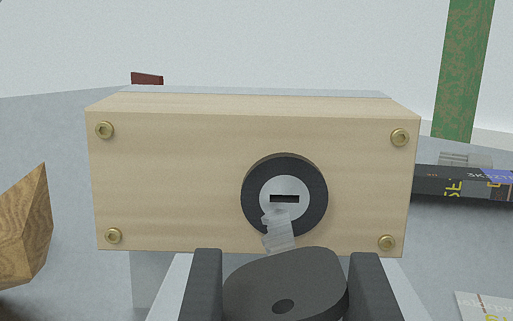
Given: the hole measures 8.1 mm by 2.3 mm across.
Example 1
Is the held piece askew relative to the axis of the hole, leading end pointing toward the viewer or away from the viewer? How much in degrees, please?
away, 1°

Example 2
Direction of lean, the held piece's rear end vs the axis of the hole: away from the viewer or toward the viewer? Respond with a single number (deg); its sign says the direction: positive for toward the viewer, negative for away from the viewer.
1

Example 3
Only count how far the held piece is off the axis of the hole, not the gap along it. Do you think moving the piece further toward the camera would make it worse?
No

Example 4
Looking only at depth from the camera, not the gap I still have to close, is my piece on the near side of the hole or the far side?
It's on the far side.

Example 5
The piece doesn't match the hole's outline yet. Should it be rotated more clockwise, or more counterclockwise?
It should be rotated more clockwise.

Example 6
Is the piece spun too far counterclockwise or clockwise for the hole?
Counterclockwise

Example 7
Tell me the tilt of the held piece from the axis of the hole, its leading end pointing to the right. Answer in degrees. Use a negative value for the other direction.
-1

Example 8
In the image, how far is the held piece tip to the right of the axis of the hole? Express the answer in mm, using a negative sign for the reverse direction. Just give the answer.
-3.1
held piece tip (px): (274, 212)
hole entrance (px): (284, 198)
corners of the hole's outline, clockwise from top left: (269, 194), (299, 195), (299, 202), (269, 202)
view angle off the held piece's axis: 23°
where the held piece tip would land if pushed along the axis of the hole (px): (273, 208)
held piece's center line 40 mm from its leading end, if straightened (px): (280, 305)
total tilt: 2°
